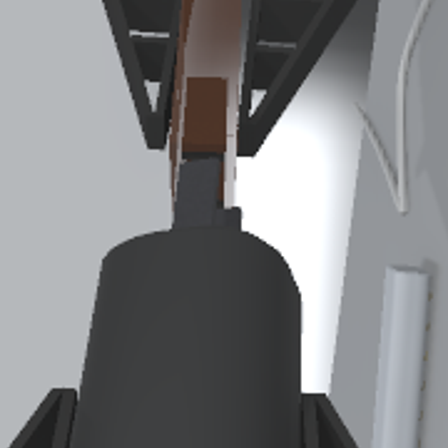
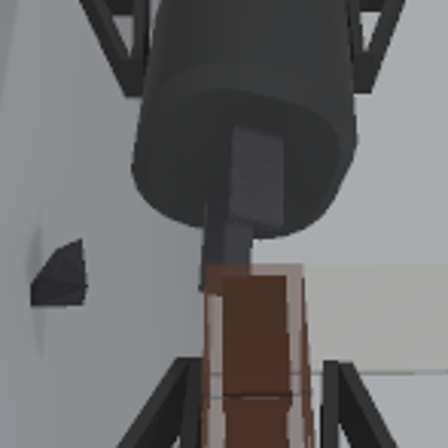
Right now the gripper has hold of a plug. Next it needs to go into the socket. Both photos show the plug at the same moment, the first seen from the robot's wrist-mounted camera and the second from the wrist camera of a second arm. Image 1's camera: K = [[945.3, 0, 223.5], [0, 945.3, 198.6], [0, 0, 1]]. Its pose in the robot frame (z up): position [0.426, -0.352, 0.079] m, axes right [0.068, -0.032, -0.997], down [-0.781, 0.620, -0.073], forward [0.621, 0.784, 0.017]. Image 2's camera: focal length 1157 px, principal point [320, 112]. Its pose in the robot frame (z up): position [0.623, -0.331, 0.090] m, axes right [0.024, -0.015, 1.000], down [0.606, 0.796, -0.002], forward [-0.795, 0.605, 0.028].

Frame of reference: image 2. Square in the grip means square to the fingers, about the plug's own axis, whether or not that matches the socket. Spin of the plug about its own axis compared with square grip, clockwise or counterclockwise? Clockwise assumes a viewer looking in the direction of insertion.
Counterclockwise

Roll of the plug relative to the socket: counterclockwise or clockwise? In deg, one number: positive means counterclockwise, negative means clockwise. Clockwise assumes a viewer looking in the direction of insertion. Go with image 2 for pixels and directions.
17.8

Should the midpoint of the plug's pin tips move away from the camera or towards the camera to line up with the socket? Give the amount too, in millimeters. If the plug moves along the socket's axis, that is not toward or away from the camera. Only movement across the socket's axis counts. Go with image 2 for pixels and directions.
Away, 5.0 mm

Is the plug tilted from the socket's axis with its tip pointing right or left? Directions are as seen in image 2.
Left

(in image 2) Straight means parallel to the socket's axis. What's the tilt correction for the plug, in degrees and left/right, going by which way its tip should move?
1.9° right
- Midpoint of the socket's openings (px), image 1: [203, 181]
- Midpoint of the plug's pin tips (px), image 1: [212, 186]
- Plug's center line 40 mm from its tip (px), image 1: [190, 412]
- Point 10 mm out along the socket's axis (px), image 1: [200, 228]
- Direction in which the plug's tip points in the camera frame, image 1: [0.06, -0.78, 0.62]
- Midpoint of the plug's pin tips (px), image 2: [239, 260]
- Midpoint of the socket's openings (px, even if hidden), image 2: [254, 320]
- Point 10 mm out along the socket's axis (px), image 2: [253, 261]
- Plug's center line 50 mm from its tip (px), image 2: [248, 33]
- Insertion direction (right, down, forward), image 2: [0.06, 0.61, -0.79]
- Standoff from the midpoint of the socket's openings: 5.2 mm
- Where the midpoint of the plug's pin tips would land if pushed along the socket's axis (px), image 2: [239, 291]
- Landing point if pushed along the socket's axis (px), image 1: [213, 162]

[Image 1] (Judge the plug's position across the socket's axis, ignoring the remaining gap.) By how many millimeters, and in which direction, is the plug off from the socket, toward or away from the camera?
5.1 mm toward the camera
